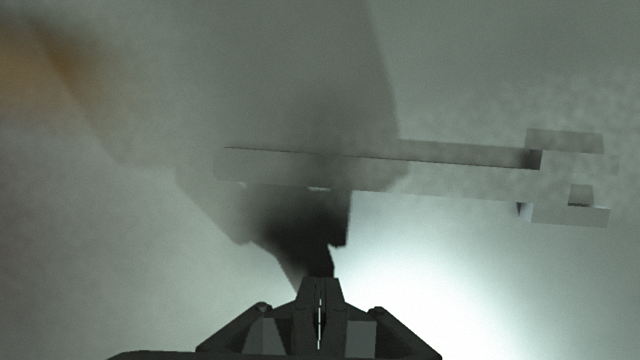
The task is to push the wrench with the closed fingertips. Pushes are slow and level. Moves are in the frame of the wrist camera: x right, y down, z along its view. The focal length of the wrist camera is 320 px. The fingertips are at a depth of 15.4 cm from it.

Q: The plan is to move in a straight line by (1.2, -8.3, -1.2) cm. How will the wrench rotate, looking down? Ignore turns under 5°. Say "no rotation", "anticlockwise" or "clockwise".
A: clockwise

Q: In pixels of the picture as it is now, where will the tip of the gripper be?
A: (348, 118)

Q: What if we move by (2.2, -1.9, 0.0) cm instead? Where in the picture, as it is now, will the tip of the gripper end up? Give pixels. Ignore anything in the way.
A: (365, 256)
